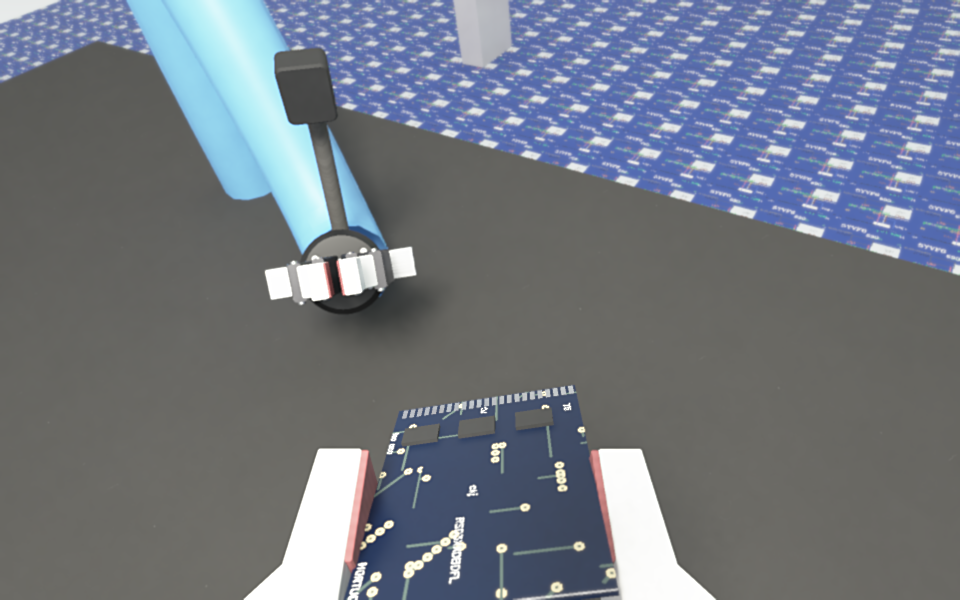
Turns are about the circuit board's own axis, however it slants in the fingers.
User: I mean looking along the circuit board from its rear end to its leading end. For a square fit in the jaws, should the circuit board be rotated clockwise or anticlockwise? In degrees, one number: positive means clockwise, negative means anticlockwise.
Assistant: 12
